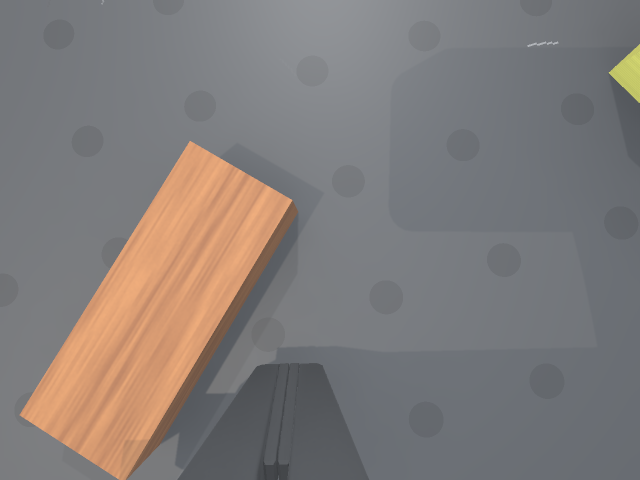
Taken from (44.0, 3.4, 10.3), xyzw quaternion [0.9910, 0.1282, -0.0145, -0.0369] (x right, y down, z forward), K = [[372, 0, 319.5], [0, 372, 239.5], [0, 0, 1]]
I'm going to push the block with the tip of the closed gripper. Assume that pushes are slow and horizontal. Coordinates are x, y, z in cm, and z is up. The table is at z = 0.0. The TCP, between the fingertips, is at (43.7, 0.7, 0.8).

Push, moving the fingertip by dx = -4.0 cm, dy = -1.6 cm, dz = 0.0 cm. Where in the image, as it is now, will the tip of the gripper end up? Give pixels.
(122, 390)

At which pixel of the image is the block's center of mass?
(173, 302)

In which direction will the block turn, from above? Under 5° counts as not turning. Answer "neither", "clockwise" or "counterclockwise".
clockwise
